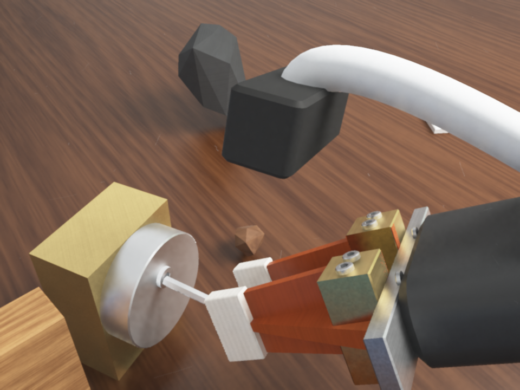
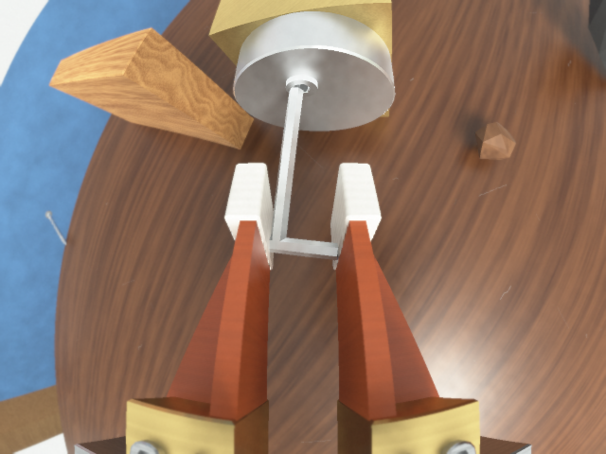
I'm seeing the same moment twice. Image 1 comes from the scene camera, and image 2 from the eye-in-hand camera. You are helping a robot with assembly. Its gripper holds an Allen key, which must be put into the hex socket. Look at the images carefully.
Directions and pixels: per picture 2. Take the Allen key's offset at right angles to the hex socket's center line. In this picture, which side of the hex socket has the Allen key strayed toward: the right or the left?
It has strayed toward the left.
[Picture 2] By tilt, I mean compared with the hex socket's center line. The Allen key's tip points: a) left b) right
b
